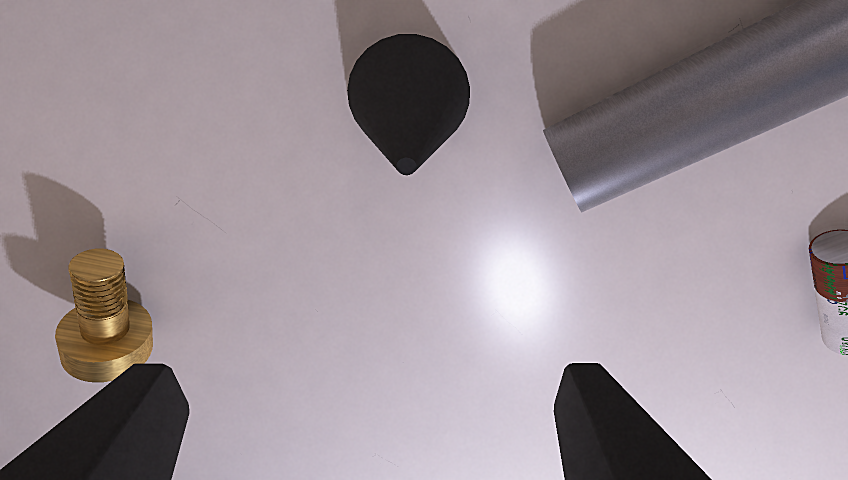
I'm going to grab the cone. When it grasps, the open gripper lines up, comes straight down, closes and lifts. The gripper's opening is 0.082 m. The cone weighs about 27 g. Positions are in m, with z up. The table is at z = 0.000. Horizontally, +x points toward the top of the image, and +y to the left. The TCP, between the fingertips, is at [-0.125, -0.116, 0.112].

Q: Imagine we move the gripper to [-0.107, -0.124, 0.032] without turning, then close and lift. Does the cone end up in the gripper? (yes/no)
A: yes

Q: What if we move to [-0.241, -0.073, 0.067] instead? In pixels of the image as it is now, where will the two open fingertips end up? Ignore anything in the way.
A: [198, 461] and [390, 460]

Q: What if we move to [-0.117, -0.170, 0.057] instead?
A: [426, 210] and [706, 211]

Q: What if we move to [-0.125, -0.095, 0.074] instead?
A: [151, 270] and [452, 270]

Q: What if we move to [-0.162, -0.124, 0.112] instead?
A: [250, 471] and [563, 470]

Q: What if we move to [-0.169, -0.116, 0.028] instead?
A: [290, 275] and [495, 275]
